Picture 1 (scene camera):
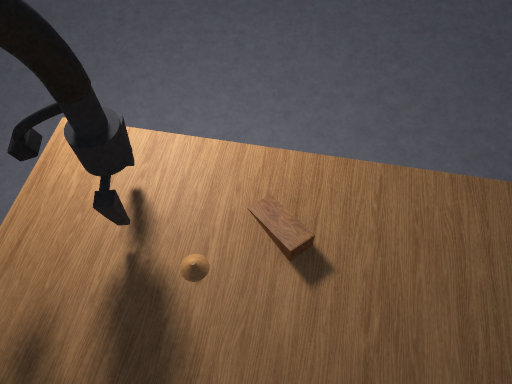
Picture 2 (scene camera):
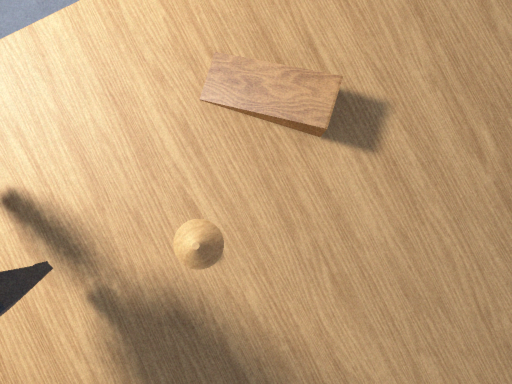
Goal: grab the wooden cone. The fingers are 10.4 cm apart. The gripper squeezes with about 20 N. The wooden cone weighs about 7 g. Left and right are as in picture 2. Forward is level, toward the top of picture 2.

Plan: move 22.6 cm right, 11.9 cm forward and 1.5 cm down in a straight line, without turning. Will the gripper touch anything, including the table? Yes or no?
Yes
